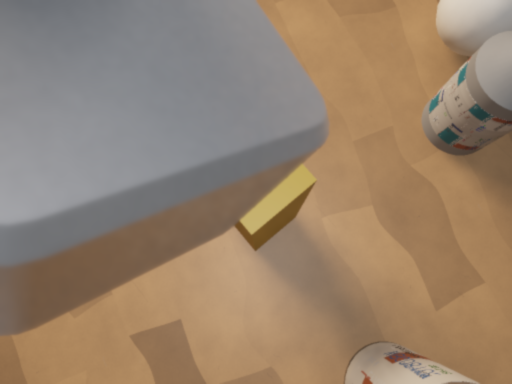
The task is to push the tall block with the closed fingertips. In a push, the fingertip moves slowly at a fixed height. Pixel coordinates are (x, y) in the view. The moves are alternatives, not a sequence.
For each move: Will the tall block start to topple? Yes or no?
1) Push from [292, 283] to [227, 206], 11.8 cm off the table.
Yes
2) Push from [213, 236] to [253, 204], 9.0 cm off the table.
Yes
